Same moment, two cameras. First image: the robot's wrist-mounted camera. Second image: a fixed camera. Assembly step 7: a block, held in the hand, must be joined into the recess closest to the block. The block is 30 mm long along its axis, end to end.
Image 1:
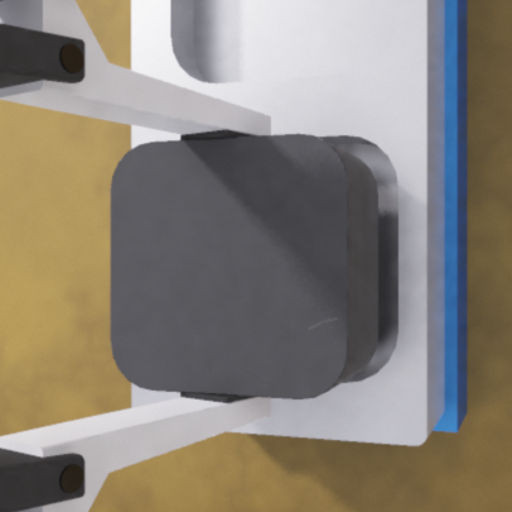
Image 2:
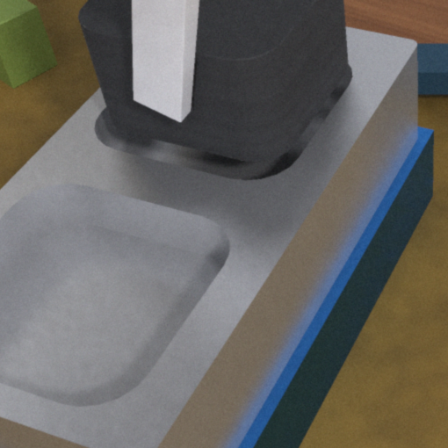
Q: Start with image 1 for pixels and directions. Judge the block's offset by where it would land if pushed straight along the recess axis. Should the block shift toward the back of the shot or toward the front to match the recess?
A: Toward the front
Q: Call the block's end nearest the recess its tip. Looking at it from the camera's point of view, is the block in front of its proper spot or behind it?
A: behind
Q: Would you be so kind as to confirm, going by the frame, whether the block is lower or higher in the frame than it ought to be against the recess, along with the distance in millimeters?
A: Lower, 1 mm
